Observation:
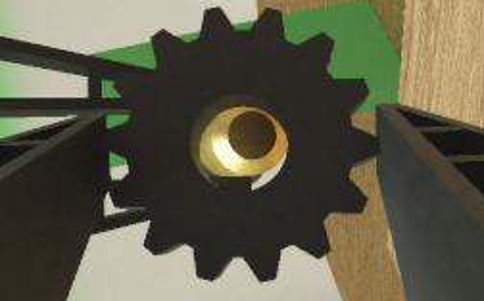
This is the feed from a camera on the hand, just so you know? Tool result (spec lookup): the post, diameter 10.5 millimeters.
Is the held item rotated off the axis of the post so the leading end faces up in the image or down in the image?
down
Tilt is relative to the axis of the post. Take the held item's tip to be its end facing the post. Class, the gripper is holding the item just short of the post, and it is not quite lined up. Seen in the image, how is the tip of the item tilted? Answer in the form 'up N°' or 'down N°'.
down 3°
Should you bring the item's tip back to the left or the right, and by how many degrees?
The left, 7°
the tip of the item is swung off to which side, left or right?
right
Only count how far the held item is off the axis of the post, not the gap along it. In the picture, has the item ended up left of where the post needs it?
Yes
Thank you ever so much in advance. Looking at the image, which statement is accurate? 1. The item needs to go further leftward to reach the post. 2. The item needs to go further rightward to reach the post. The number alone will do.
2
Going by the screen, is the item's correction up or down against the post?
The correction is up on the screen.
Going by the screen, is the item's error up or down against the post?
The error is down on the screen.
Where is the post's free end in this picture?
(252, 135)
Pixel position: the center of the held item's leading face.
(243, 150)
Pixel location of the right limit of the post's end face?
(276, 135)
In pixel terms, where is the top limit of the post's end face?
(252, 111)
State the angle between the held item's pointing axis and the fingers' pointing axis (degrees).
19 degrees
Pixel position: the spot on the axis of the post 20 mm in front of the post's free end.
(267, 127)
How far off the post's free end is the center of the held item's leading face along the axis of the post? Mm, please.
Hard to tell when looking along the axis: about 0 to 8 mm. A side view would help.
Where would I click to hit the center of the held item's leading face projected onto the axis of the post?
(255, 133)
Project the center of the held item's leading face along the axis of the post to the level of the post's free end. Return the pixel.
(241, 151)
